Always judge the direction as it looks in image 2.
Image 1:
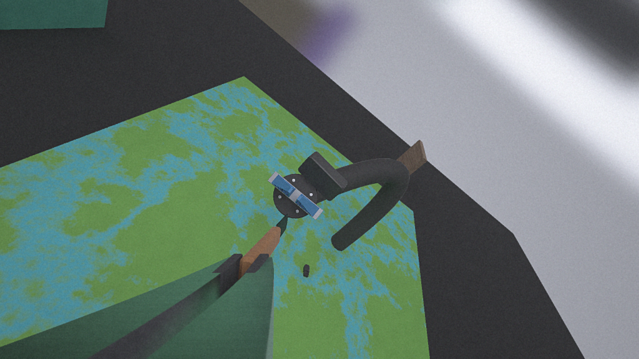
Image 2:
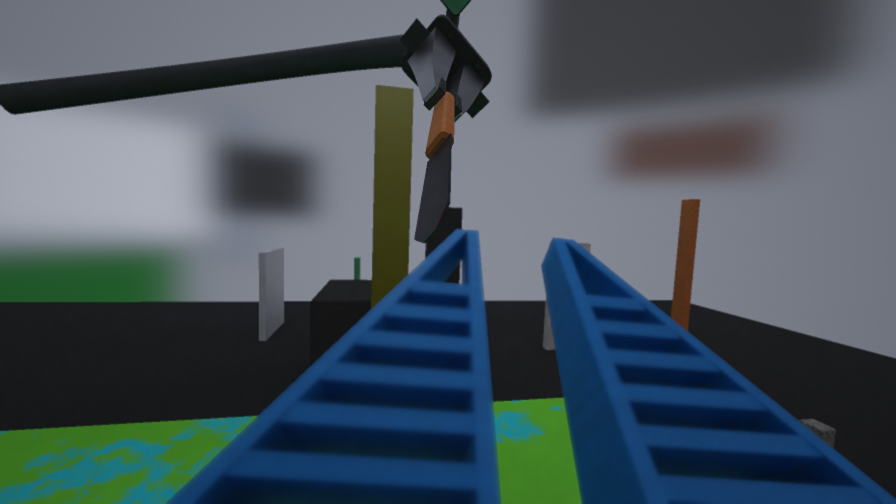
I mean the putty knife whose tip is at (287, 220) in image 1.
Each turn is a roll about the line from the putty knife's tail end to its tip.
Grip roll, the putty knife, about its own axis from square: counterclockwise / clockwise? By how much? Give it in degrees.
Counterclockwise, 7°
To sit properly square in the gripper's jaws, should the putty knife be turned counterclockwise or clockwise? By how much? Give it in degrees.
Clockwise, 7°
